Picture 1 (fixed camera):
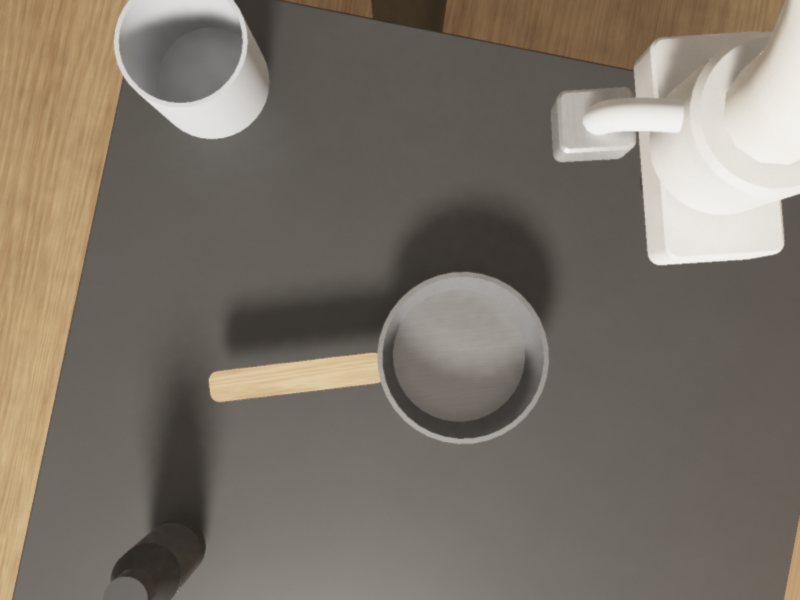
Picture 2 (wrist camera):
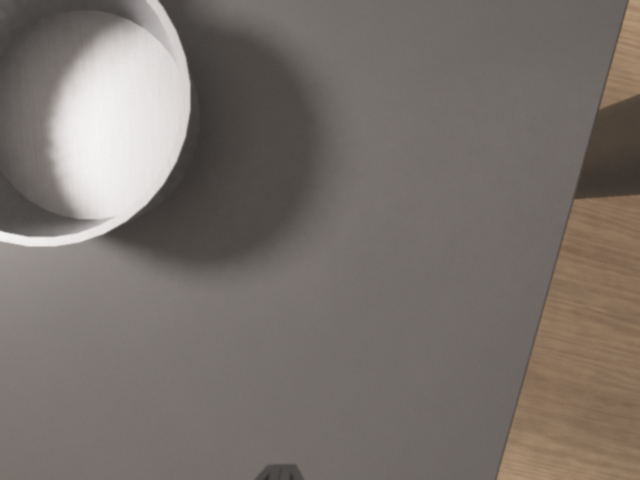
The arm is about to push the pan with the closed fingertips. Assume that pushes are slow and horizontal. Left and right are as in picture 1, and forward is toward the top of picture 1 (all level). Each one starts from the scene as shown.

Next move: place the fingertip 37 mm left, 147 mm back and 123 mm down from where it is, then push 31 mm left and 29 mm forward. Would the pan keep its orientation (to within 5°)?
No.

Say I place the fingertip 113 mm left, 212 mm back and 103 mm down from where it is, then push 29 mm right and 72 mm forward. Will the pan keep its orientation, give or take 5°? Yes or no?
No

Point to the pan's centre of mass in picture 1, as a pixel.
(446, 357)

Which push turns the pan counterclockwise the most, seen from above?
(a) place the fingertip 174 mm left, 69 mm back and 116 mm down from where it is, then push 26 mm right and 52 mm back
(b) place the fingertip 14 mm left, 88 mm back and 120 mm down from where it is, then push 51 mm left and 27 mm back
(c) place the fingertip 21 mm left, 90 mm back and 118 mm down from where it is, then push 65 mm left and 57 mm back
(a)

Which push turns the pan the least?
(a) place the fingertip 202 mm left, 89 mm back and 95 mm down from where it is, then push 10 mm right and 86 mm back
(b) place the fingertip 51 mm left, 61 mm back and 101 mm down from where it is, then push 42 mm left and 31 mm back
(b)
